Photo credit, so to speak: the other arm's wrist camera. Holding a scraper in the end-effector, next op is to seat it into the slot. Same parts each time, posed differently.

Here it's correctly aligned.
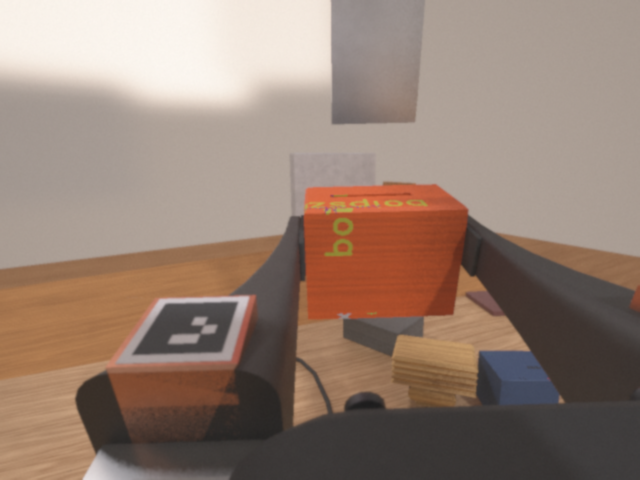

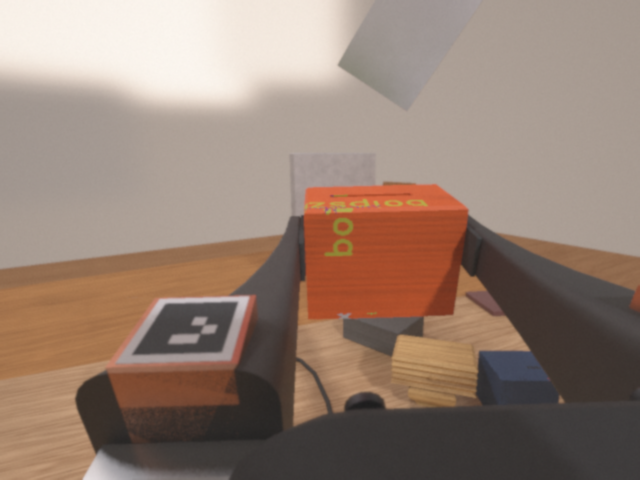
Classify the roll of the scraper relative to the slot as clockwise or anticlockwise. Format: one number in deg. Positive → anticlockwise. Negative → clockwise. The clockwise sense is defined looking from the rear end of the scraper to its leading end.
-18

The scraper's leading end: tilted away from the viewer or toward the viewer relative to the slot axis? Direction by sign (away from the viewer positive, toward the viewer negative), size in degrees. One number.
-9

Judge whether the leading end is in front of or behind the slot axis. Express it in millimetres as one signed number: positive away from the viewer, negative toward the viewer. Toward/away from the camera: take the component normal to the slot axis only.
+2

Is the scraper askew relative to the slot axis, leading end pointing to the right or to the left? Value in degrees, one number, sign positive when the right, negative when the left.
-33
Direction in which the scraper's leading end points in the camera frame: [-0.54, 0.79, 0.27]

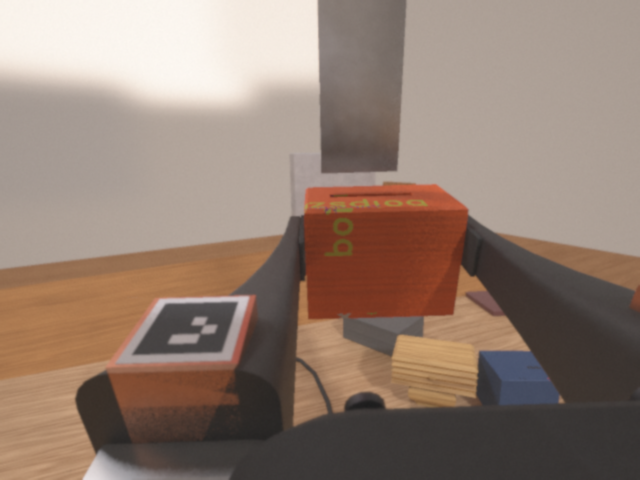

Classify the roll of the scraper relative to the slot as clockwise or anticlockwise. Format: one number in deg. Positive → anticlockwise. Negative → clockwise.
+1

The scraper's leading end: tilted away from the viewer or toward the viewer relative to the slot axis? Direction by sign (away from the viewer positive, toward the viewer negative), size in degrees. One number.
-2

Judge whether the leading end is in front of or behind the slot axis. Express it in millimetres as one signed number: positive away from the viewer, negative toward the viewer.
+4

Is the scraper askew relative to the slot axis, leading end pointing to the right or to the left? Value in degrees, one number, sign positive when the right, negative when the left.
0
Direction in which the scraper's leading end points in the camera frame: [0.02, 0.94, 0.35]

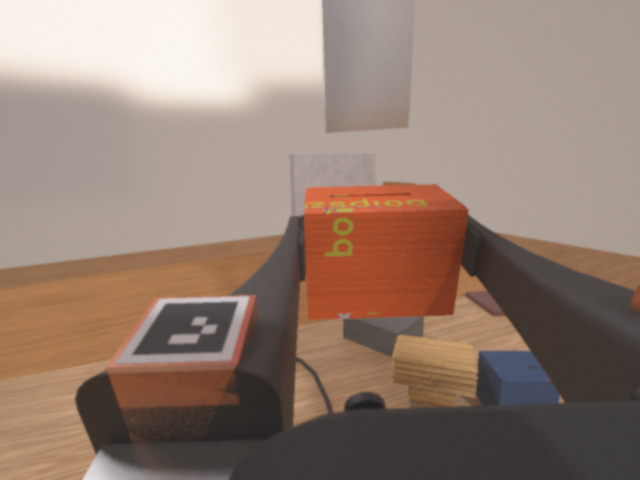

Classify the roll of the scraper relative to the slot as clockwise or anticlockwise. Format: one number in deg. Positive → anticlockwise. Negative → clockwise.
+13

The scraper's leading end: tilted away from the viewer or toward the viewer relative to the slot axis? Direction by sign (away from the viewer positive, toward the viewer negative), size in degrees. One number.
-1

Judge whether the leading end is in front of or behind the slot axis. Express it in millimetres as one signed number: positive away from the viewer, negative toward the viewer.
-7

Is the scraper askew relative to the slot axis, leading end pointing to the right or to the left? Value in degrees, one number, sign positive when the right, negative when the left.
+1
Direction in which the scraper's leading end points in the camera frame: [0.04, 0.93, 0.36]

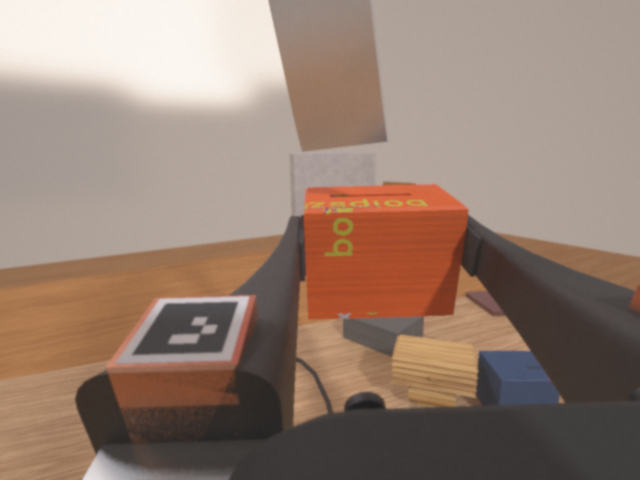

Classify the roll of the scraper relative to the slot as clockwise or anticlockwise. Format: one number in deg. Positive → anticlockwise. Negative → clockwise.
-25

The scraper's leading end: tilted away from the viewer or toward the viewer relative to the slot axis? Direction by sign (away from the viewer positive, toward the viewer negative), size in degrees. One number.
+3

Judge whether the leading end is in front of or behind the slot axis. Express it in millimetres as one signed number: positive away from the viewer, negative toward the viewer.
-15

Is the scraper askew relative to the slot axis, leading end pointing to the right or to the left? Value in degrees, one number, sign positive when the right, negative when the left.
+10
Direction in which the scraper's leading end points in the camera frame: [0.20, 0.89, 0.40]

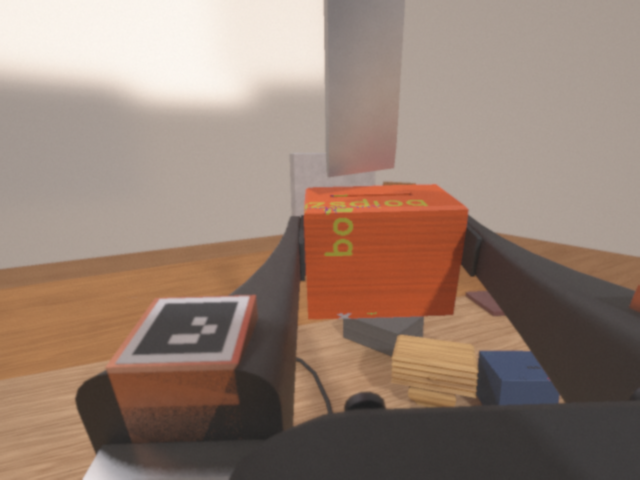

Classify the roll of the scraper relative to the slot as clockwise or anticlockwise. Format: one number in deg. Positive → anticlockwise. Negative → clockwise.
+27

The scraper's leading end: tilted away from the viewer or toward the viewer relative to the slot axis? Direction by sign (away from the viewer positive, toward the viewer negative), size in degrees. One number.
0

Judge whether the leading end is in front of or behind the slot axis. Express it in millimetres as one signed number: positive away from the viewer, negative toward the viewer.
+1

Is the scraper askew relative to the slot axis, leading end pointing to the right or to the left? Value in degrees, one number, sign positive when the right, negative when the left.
0
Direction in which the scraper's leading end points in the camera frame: [0.02, 0.92, 0.38]

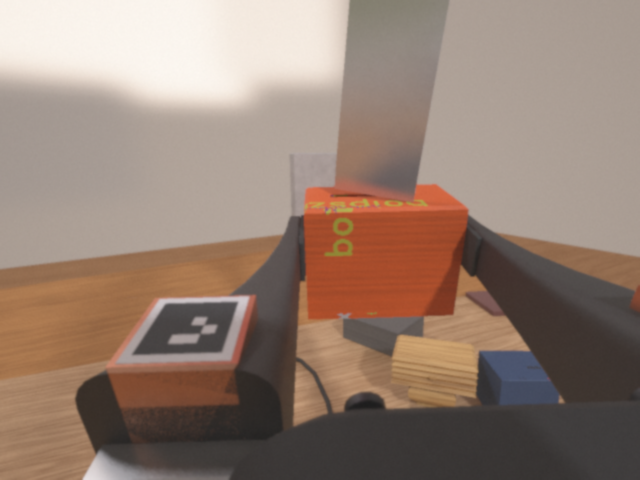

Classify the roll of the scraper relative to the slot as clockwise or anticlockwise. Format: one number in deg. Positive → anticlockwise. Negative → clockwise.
-23

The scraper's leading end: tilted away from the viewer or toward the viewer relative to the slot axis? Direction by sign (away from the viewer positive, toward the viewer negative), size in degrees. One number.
+1

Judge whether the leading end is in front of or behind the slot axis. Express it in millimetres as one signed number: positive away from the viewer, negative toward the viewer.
-5

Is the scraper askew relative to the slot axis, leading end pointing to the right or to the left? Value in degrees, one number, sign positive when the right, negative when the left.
-5
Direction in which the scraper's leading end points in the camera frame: [-0.06, 0.91, 0.41]
